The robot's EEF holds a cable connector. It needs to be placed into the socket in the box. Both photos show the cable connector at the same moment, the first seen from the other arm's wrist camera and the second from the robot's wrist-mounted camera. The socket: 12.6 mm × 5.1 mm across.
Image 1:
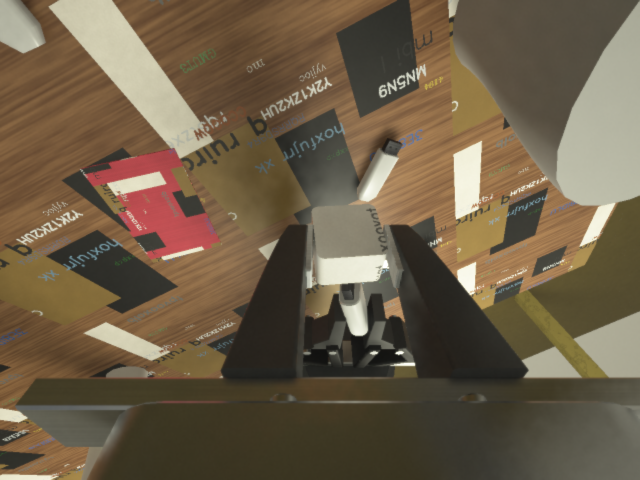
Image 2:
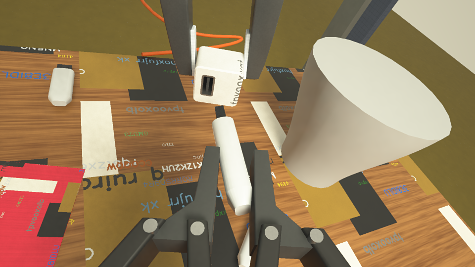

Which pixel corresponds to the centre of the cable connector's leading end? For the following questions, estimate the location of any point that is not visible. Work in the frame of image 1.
[346, 278]
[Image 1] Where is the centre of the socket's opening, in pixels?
[331, 260]
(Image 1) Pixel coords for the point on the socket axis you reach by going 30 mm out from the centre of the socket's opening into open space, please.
[328, 297]
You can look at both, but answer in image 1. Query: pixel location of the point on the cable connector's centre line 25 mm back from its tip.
[354, 304]
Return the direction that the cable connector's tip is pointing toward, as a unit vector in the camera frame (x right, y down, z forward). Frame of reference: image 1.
[-0.22, -0.63, -0.75]
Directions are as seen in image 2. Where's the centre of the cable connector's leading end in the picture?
[219, 113]
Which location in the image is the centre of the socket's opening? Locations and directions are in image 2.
[207, 86]
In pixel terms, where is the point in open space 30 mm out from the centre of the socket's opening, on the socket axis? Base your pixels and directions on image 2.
[201, 130]
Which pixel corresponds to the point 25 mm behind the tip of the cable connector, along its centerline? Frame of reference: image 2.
[229, 155]
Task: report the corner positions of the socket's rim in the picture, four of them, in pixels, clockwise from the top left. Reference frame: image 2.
[203, 76], [213, 77], [211, 95], [201, 93]
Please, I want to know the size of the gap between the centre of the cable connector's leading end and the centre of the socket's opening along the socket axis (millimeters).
17
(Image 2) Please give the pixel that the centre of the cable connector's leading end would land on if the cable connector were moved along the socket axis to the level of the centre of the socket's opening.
[222, 90]
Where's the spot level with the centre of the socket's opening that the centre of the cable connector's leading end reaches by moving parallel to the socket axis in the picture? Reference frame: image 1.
[350, 256]
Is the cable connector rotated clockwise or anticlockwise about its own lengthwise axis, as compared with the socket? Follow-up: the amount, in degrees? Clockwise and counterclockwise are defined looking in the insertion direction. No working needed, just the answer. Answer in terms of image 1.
13° anticlockwise
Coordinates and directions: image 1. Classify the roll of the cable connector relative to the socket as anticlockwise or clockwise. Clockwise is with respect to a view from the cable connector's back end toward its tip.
Anticlockwise
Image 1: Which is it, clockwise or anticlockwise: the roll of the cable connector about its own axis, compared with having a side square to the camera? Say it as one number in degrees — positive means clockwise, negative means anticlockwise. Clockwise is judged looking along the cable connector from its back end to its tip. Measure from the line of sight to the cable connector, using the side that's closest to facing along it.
-17
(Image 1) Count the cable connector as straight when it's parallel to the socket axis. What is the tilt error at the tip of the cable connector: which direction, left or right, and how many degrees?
Left, 14°
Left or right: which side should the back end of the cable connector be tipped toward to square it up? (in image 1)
Left
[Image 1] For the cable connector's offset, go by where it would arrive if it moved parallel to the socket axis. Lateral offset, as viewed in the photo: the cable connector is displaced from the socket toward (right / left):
Right
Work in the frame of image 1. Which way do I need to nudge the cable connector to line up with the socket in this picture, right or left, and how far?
Left, 7 mm
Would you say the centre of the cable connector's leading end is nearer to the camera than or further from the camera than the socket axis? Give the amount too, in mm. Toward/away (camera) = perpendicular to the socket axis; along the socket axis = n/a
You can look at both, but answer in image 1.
3 mm further
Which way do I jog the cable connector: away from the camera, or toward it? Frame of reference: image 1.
toward
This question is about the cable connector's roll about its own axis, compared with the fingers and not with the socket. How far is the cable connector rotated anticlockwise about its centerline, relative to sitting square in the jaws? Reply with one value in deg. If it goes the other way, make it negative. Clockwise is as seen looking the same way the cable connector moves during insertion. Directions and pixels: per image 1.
7
